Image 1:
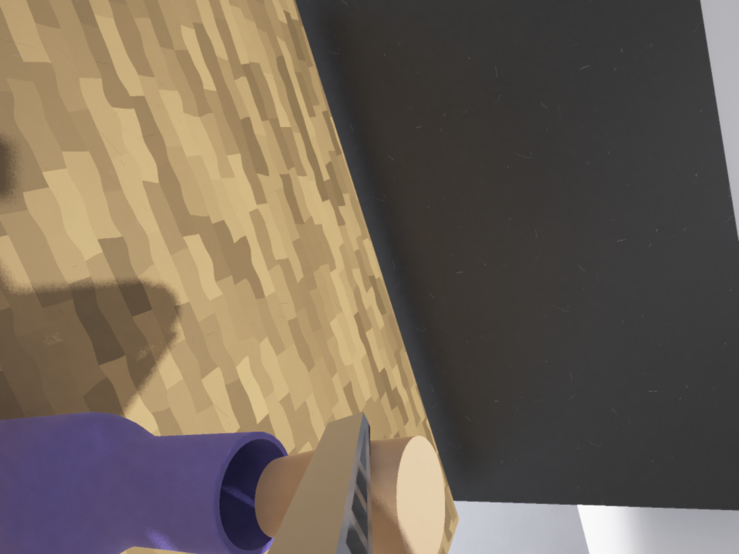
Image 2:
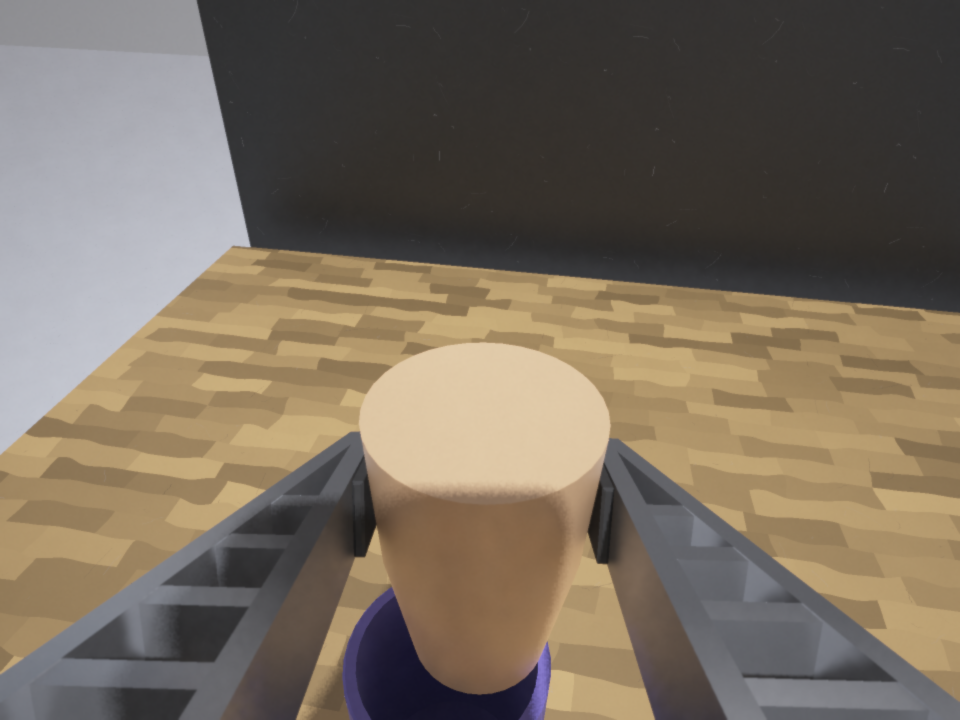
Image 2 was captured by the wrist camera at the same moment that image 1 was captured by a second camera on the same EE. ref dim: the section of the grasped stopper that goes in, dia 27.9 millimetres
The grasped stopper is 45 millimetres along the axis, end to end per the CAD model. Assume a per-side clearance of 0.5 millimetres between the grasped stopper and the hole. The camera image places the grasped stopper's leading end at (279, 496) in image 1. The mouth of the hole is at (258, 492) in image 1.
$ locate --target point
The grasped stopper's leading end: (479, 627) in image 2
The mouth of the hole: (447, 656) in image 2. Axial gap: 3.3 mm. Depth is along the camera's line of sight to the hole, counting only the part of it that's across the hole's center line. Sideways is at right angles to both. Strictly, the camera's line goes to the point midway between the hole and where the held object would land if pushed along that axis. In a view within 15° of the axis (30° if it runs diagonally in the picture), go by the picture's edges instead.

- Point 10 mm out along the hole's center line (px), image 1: (285, 493)
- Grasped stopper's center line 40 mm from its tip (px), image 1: (405, 498)
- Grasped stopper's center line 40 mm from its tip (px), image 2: (484, 441)
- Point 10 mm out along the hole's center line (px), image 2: (446, 621)
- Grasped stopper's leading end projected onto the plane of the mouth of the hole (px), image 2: (478, 639)
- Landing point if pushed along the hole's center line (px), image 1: (271, 496)
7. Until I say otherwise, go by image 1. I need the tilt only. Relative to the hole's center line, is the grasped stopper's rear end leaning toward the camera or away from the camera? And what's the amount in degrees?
Away, 1 degree
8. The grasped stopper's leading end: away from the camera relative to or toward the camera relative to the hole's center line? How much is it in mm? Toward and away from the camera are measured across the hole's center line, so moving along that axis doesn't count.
Away, 5.7 mm
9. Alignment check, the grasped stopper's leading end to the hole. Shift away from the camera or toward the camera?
Toward
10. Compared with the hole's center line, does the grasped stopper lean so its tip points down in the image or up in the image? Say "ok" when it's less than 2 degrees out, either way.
ok
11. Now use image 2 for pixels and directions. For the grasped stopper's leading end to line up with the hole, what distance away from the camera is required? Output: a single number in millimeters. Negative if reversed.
-2.9
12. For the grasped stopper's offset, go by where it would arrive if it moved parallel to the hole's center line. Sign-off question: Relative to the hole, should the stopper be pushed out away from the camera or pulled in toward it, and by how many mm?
In toward the camera, 2.9 mm
